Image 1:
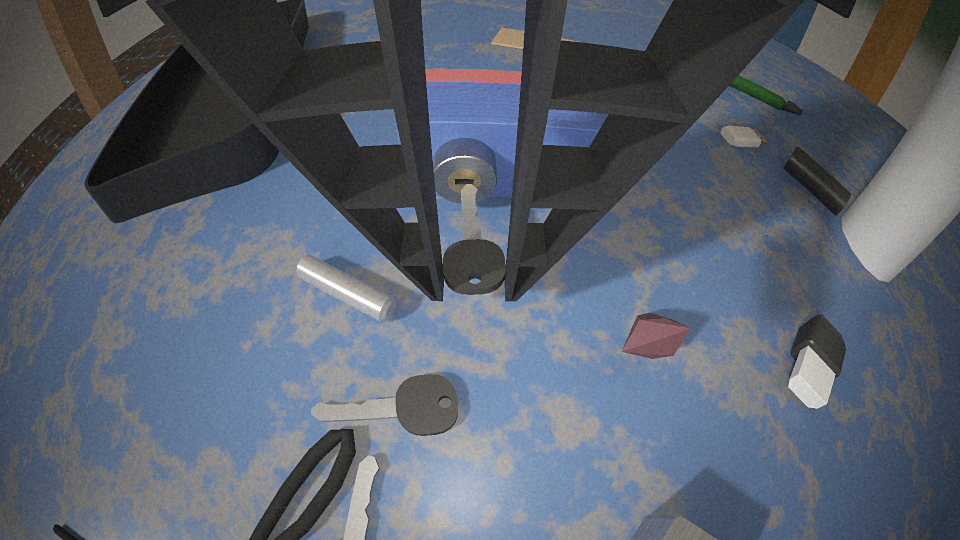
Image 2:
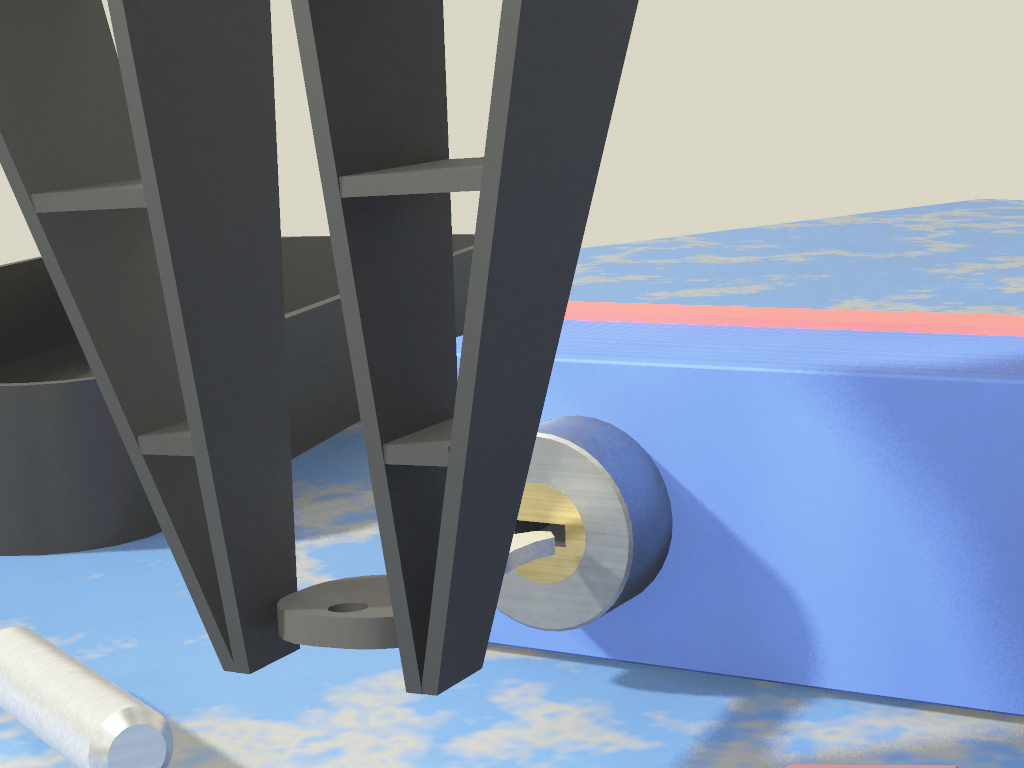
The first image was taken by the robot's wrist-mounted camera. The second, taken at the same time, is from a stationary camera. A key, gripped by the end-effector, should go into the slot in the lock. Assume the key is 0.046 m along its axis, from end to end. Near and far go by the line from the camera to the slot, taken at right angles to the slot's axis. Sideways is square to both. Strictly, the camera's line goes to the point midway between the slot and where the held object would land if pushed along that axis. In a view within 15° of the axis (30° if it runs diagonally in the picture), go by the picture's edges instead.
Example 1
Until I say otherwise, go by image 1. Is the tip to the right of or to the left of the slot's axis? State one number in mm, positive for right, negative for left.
1.8
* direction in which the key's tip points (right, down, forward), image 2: [0.46, -0.12, 0.88]

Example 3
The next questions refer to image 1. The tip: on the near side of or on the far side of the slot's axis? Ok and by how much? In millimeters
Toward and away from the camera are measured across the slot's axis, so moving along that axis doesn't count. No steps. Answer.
far side, 0.1 mm
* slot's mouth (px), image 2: [539, 533]
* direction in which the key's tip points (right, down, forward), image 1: [-0.06, -0.80, 0.60]

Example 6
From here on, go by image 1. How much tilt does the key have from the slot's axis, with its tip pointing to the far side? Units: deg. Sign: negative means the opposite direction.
2.9
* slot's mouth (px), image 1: [464, 181]
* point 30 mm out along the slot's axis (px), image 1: [463, 246]
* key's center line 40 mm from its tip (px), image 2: [360, 618]

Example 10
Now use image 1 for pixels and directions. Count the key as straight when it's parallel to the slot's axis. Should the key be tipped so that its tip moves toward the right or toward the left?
Its tip should move toward the right.

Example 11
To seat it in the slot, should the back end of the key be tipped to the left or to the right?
left
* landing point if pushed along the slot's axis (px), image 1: [469, 181]
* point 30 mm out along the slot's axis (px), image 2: [400, 601]
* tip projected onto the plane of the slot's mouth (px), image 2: [553, 535]
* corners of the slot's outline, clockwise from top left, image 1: [454, 178], [473, 179], [473, 184], [454, 184]
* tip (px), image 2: [544, 539]
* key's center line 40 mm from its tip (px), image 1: [474, 275]
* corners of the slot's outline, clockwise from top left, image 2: [514, 519], [565, 524], [566, 547], [515, 541]
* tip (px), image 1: [469, 186]
